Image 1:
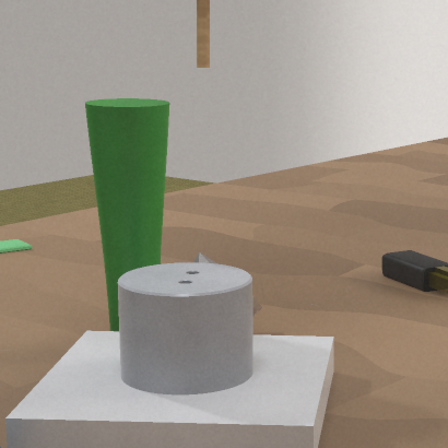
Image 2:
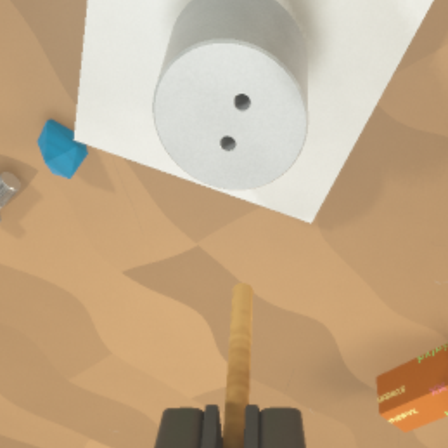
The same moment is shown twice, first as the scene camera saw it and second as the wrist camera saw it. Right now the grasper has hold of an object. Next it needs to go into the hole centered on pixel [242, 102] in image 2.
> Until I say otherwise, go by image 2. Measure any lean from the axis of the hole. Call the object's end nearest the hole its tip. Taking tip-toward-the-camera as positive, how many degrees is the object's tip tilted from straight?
-4 degrees
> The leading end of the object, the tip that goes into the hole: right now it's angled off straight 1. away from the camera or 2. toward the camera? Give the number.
1
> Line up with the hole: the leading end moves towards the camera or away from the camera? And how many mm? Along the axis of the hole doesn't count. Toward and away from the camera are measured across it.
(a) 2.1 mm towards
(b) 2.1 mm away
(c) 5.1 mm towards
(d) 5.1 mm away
a
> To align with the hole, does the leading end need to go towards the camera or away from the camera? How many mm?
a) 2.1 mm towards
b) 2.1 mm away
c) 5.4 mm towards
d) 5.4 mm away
a
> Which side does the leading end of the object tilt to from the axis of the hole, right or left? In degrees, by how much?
1 deg left
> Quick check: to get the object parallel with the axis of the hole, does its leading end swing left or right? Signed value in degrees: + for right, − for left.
1
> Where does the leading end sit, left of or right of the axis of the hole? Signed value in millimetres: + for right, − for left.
4.4
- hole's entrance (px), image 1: (192, 272)
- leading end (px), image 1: (203, 67)
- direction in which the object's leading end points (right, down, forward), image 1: [-0.02, 0.99, 0.15]
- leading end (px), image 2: (242, 290)
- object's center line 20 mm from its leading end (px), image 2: (239, 365)
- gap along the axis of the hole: 66.2 mm
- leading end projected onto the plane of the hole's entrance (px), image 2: (257, 113)
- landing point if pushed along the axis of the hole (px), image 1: (206, 273)
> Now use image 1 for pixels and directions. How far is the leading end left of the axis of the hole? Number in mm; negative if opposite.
-4.5
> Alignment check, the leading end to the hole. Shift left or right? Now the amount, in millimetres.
4.5 mm left
